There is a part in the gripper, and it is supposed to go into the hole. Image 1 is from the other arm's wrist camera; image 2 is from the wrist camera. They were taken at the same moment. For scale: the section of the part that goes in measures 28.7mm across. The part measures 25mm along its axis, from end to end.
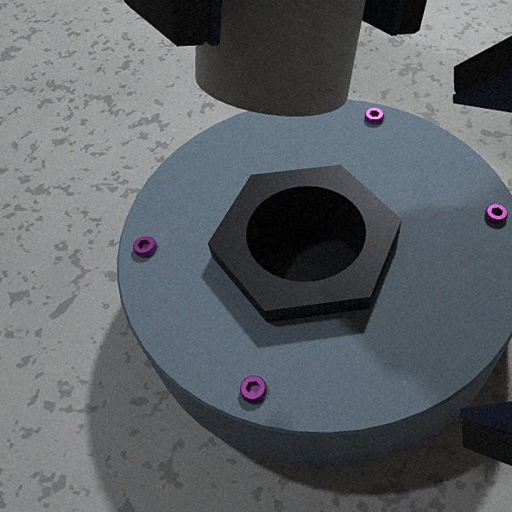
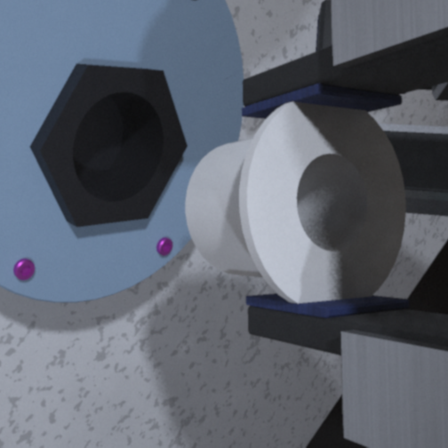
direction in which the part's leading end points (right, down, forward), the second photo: [-0.45, 0.04, 0.89]
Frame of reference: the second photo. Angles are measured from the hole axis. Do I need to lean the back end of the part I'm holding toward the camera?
No.
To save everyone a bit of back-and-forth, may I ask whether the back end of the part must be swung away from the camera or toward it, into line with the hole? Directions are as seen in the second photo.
Away
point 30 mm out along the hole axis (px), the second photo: [192, 170]
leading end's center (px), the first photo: [273, 83]
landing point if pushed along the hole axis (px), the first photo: [288, 236]
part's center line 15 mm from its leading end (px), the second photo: [290, 205]
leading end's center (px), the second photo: [240, 208]
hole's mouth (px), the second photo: [120, 148]
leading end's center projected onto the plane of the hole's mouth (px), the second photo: [115, 164]
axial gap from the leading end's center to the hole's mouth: 48.0 mm
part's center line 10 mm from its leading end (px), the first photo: [278, 29]
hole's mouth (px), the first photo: [306, 231]
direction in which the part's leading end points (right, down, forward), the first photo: [-0.16, 0.78, 0.60]
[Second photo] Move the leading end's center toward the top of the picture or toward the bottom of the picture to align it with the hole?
up
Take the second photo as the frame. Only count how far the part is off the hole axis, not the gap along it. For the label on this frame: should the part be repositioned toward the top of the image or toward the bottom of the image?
Top
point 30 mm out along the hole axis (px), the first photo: [301, 147]
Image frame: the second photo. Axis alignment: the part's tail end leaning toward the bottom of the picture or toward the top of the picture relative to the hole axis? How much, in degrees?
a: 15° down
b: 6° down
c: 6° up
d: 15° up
d
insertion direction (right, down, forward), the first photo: [0.00, 0.56, 0.83]
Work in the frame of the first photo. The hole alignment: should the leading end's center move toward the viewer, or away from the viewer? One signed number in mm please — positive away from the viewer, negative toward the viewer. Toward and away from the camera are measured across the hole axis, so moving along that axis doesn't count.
1.2
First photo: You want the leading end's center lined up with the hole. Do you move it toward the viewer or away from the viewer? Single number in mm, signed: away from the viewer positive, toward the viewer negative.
1.2
